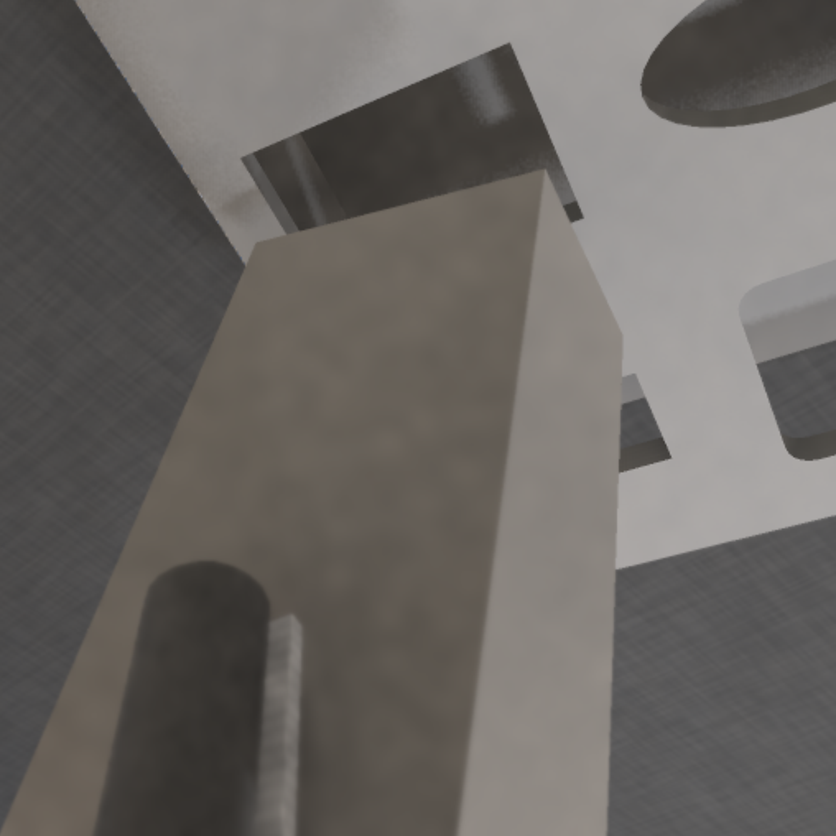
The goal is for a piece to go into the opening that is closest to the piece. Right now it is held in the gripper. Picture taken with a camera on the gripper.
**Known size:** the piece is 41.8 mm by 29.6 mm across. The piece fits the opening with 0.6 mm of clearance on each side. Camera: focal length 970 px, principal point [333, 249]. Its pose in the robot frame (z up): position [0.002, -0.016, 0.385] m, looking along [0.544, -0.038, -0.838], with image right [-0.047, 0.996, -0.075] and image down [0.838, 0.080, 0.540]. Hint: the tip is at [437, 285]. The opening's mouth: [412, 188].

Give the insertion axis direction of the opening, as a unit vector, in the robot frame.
[0.00, 0.00, -1.00]
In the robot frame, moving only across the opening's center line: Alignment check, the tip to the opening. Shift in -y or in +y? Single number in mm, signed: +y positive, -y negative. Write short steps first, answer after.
Move right ≈ -3.4 mm, along [-0.10, 0.99, 0.00]
Move away from the camera ≈ -4.4 mm, along [0.99, 0.10, 0.00]
y: -3.4 × 0.99 + -4.4 × 0.1 = -3.8 mm
=> -3.8
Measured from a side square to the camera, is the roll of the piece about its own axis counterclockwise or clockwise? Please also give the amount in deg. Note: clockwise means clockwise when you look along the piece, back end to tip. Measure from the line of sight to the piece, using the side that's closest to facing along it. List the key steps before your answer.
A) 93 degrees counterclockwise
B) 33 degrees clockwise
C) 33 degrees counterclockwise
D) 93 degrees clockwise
Across its tip, its midline runs from [312, 310] to [581, 255]
Square to the camera, that would run from [294, 252] to [585, 318]
So it's rolled about 33° counterclockwise
=> C
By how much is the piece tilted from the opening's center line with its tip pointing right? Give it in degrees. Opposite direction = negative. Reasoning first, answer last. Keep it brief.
Tip at [437, 285]
50 mm back along its center line: [358, 633]
If it were straight, that would be at [444, 591]
The difference has a component of 88.9 px left
At about 10.36 px/mm, that's 88.9 / 10.36 = 8.6 mm
Its back end leans asin(8.6 / 50) = 10° that way, so its tip points right
=> 10
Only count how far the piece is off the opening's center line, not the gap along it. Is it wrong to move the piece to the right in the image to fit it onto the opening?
Yes
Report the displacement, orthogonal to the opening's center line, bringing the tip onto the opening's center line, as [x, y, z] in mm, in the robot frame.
[-4.0, -3.8, 0.0]
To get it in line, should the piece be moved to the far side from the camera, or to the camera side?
To the camera side, 4.4 mm.
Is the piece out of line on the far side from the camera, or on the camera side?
On the far side from the camera, 4.4 mm.
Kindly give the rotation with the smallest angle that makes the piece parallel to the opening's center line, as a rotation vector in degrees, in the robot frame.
[-9, -11, 0]
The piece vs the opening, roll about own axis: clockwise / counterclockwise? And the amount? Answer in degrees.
0 degrees
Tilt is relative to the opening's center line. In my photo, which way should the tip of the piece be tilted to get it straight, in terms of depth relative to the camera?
Away from the camera
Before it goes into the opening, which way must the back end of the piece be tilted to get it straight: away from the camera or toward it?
The back end must be tilted 10° toward the camera.
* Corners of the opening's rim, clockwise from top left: [240, 158], [510, 42], [584, 218], [332, 309]
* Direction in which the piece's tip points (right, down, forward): [0.23, -0.67, 0.70]
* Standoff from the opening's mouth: 19.3 mm
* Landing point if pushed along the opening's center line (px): [435, 213]
